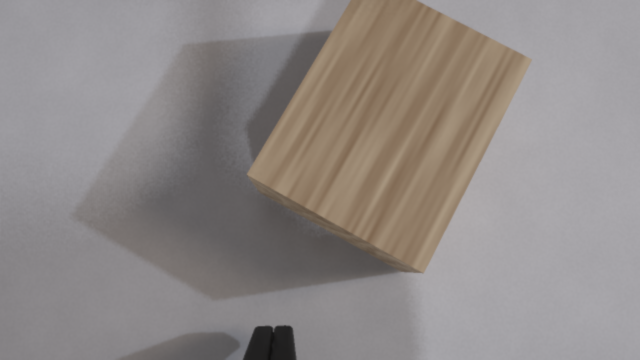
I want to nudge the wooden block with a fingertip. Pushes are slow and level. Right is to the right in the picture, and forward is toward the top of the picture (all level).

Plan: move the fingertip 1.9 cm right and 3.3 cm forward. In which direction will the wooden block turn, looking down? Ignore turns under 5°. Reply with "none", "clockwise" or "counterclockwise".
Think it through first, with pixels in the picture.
The push goes from (274, 332) to (349, 199).
In the picture, it goes mostly up.
The center of mass is at (384, 131). Projected to the push's height, it's at (381, 136).
The push's line passes through the center of mass.
Pushing up, through the center of mass, slides it with almost no turn.
Answer: none

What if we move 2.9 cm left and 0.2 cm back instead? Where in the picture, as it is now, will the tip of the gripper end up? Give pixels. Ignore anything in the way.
(158, 339)
